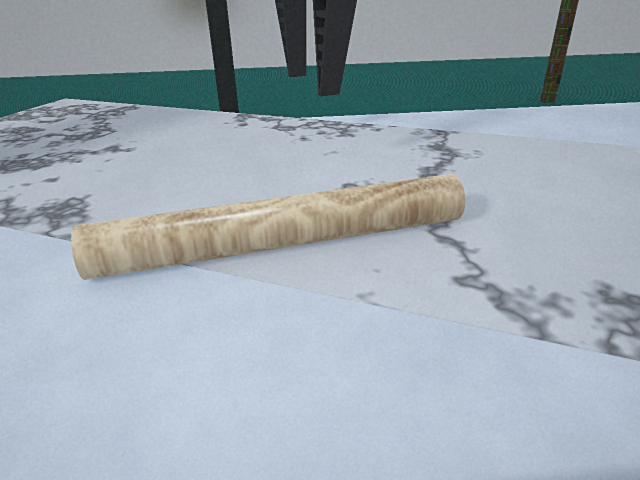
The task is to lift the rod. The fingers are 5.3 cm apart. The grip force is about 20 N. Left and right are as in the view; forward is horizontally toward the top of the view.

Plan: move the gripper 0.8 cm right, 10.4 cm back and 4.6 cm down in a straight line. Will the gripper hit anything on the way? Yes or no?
Yes
